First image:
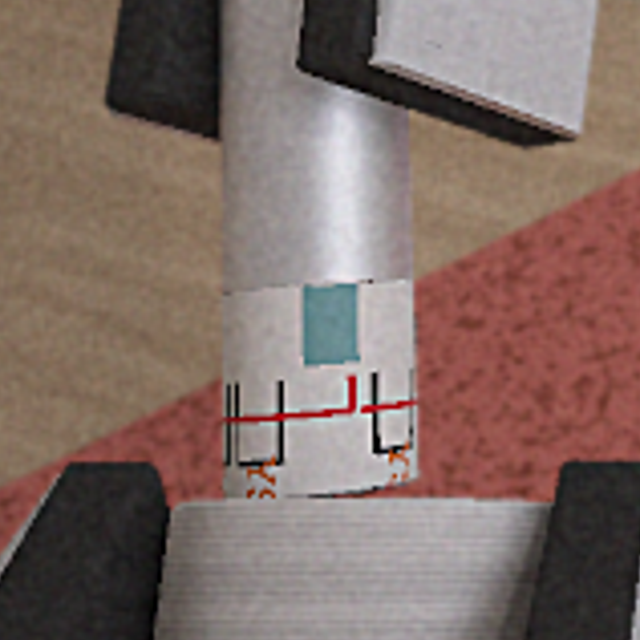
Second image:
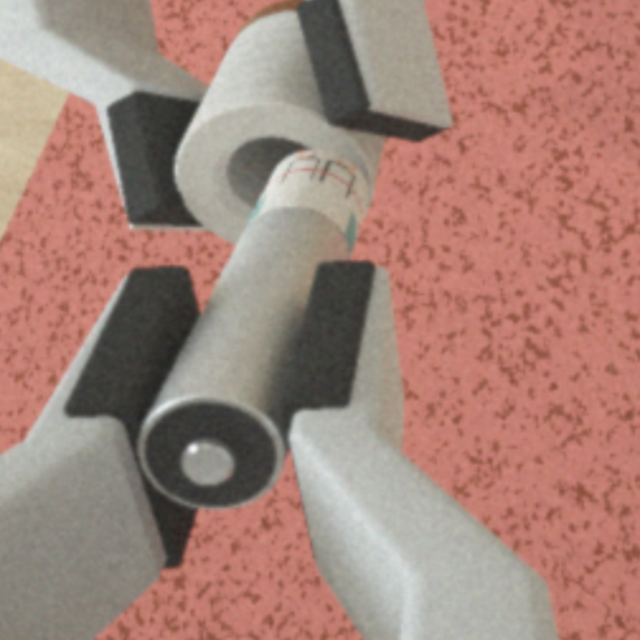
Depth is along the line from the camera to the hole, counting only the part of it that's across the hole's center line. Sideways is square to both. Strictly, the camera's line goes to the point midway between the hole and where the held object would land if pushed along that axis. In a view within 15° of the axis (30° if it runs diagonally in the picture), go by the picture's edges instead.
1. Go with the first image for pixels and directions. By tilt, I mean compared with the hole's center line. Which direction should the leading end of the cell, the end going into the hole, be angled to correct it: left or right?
left

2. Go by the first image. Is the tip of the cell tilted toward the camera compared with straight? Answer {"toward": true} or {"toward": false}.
{"toward": false}

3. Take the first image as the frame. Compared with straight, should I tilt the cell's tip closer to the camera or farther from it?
Closer to the camera.

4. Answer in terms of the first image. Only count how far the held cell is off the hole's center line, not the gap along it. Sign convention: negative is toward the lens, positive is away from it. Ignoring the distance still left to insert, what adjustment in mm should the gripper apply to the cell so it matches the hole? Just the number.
-5

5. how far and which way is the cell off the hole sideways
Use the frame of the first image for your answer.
4 mm left
